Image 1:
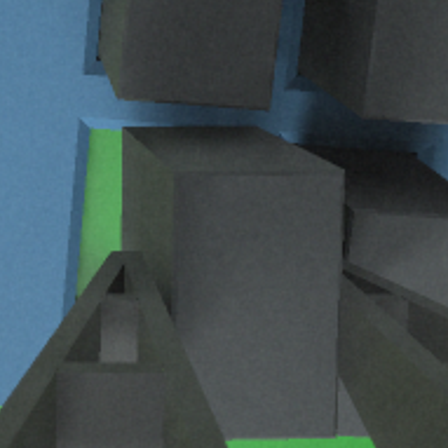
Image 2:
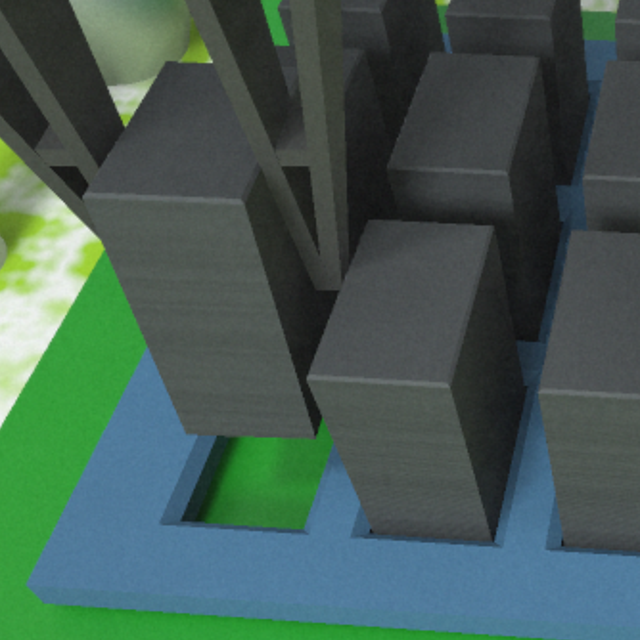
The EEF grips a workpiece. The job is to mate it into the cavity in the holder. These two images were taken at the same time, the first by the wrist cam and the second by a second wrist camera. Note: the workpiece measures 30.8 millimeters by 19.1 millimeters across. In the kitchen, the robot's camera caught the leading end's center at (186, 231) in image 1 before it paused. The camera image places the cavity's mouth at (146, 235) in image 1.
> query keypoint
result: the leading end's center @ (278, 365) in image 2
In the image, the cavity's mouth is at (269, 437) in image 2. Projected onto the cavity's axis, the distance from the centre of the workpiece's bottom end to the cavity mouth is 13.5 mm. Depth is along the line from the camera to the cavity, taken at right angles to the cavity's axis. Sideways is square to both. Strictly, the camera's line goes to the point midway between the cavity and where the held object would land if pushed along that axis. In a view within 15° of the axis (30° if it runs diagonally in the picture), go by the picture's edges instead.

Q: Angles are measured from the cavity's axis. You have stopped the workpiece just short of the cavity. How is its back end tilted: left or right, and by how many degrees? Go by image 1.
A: Right, 5°
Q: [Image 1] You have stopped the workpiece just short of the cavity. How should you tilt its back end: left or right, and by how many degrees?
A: Left, 5°
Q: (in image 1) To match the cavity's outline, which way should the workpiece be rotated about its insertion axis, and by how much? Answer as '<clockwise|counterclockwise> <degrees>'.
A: clockwise 4
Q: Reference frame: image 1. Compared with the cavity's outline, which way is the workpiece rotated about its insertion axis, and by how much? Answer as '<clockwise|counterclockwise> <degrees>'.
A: counterclockwise 4
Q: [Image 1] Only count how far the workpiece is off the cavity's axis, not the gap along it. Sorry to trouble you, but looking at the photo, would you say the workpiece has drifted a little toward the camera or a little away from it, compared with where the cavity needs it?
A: toward
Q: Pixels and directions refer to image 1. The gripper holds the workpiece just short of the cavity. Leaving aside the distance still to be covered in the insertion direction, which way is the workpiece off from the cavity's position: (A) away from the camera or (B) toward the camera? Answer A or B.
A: B
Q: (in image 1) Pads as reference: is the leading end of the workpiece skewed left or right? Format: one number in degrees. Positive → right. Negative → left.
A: -3
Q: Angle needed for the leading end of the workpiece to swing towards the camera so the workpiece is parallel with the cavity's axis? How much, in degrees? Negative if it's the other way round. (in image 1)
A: +3
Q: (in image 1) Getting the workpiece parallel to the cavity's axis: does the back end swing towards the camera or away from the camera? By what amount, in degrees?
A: 3° away
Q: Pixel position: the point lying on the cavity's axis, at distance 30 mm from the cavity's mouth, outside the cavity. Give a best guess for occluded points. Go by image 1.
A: (167, 296)
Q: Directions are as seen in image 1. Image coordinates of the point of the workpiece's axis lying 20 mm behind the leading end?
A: (213, 261)
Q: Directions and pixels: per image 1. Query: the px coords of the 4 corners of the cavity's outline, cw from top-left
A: (91, 130), (222, 140), (200, 337), (73, 328)
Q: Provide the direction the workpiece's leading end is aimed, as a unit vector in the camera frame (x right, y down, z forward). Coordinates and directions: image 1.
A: [-0.05, -0.13, 0.99]
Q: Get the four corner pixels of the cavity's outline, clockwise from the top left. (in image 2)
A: (241, 361), (353, 368), (300, 522), (175, 514)
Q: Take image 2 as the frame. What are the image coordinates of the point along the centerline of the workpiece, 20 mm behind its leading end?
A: (247, 270)
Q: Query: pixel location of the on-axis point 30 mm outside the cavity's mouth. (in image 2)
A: (206, 315)
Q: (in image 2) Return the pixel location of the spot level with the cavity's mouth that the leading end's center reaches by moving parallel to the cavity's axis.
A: (301, 416)
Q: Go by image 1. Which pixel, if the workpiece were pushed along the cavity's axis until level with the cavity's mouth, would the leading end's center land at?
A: (176, 208)
